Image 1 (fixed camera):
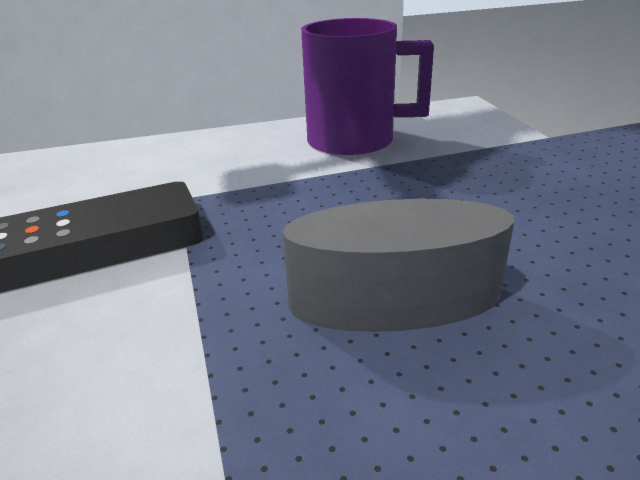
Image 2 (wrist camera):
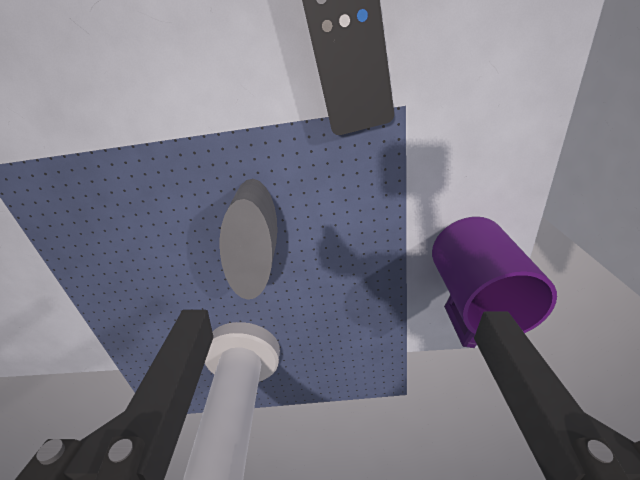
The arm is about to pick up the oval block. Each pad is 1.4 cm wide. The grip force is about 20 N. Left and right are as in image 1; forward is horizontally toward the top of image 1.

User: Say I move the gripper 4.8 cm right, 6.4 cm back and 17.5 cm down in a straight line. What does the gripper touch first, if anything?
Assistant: Nothing
